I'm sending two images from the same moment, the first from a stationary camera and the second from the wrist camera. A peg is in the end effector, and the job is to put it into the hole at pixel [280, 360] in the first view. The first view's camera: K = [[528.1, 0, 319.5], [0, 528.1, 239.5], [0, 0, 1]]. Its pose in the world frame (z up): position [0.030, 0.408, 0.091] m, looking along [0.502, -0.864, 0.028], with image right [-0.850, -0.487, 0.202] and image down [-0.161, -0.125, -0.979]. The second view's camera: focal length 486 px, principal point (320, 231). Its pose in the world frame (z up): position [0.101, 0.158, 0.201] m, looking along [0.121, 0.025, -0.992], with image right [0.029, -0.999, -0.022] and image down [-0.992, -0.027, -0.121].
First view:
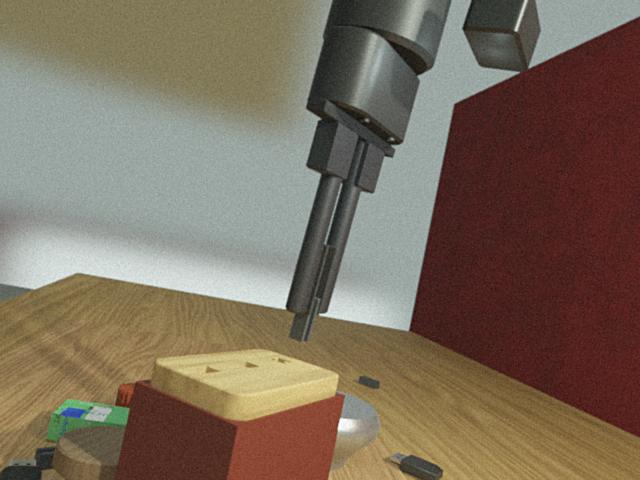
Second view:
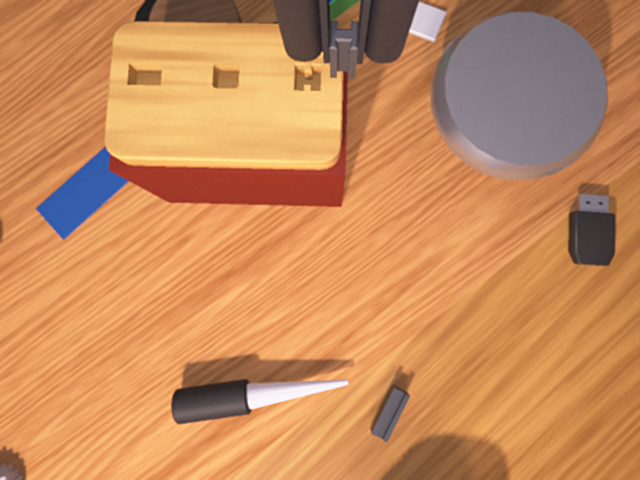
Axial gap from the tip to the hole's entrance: 10.7 mm
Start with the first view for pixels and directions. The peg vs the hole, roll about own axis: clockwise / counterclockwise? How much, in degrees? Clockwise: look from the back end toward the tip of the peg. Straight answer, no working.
Clockwise, 0.4 degrees
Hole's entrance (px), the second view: (307, 77)
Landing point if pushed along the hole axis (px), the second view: (342, 80)
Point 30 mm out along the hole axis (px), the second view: (303, 33)
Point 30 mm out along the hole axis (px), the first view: (292, 304)
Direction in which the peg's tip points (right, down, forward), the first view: [-0.26, 0.96, 0.02]
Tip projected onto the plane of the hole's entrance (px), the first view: (294, 358)
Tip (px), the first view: (298, 339)
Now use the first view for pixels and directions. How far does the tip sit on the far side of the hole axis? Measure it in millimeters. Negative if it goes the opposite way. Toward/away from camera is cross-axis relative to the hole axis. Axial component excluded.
10.3
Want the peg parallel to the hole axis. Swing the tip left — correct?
No
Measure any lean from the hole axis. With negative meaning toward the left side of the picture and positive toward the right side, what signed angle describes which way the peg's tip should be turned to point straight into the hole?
+3.7°
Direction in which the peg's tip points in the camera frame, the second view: [0.03, 0.04, 1.00]
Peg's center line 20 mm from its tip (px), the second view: (343, 41)
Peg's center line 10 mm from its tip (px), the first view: (303, 322)
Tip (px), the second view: (342, 66)
